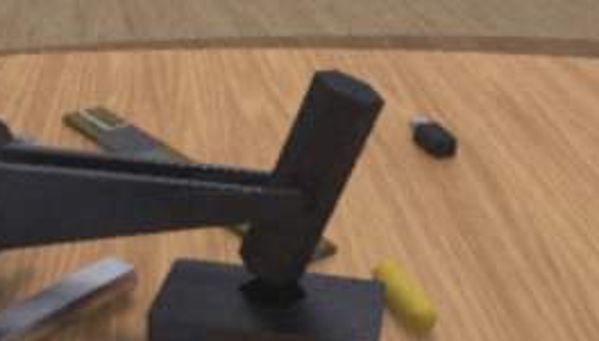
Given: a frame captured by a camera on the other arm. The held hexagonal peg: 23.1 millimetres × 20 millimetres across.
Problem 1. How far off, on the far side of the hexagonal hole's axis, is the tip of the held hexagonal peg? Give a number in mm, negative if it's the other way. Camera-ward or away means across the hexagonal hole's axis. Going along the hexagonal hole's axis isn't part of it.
3.4

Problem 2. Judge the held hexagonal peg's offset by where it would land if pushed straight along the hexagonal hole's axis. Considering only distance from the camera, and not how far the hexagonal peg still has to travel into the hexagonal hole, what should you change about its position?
Move it closer to the camera

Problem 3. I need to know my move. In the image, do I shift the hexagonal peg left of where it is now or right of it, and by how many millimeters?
Right of it, 1.3 mm

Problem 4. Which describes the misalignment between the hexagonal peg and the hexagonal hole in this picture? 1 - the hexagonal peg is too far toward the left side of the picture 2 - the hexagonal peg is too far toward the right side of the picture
1

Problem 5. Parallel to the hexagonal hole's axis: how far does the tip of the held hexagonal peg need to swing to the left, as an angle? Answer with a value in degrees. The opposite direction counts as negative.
-19

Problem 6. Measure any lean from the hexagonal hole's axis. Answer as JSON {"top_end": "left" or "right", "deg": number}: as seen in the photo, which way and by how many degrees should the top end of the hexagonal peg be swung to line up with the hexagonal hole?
{"top_end": "left", "deg": 19}

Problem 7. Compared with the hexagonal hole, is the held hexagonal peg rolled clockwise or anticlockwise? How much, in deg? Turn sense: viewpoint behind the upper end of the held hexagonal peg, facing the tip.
0 degrees
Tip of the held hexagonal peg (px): [269, 265]
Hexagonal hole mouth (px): [272, 291]
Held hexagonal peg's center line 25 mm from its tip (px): [297, 203]
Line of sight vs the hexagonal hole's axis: 59 degrees
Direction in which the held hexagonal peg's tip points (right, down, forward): [-0.33, 0.77, 0.55]
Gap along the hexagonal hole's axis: 7.8 mm
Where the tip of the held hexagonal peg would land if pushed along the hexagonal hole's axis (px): [268, 285]
